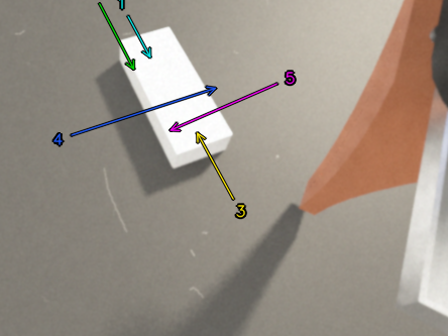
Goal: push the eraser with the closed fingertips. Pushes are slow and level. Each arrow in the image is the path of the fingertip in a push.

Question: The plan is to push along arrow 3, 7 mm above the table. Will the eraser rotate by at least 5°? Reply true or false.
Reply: false
